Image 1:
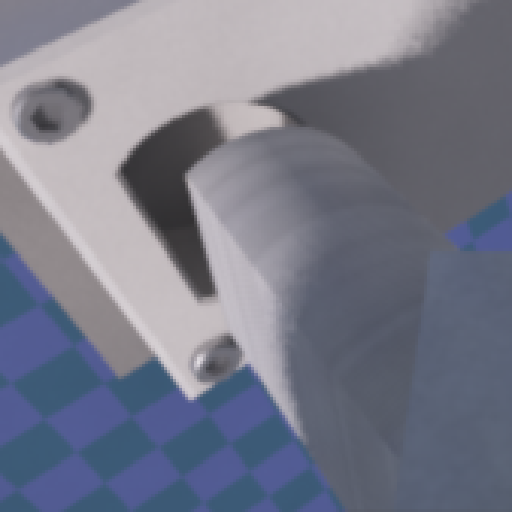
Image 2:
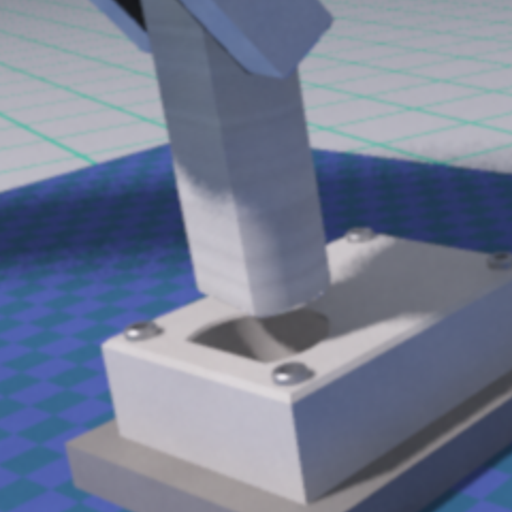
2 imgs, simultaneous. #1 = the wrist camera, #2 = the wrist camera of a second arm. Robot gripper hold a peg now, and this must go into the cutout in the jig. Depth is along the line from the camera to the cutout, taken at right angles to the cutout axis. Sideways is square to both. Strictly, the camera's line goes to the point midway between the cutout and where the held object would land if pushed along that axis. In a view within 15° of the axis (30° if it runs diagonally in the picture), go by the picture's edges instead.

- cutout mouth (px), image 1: [224, 207]
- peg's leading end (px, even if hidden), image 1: [268, 227]
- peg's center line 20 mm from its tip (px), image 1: [345, 321]
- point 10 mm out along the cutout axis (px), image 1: [257, 248]
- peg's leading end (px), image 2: [262, 294]
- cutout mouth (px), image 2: [257, 335]
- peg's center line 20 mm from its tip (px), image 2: [244, 194]
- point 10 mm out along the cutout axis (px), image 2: [250, 286]
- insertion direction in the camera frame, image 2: [0.07, 0.94, 0.32]
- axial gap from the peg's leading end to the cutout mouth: 8 mm
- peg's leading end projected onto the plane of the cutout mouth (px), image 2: [267, 330]
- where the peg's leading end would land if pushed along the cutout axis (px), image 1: [242, 196]
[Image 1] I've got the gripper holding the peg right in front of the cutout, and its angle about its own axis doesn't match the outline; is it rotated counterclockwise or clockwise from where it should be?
It's rotated 12° clockwise from where it should be.
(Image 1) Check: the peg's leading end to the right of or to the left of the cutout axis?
right
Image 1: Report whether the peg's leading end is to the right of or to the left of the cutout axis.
right
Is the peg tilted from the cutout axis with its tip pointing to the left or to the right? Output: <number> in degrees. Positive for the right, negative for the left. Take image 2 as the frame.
1
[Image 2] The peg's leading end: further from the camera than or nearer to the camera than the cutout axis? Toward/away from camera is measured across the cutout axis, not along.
further
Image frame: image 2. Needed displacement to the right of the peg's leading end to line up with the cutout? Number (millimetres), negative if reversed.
-2
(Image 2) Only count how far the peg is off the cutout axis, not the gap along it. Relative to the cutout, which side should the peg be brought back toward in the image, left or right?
Left
